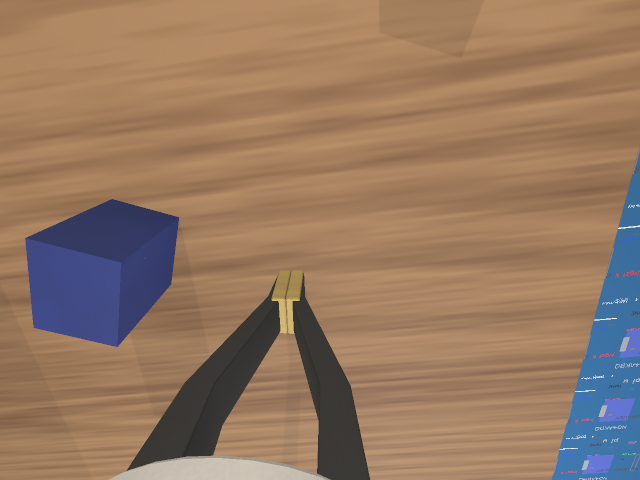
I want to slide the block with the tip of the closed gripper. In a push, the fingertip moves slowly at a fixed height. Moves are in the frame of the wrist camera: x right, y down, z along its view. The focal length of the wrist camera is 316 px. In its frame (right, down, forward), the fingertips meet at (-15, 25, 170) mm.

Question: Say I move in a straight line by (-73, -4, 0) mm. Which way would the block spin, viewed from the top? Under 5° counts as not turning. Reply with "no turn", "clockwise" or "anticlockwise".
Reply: clockwise
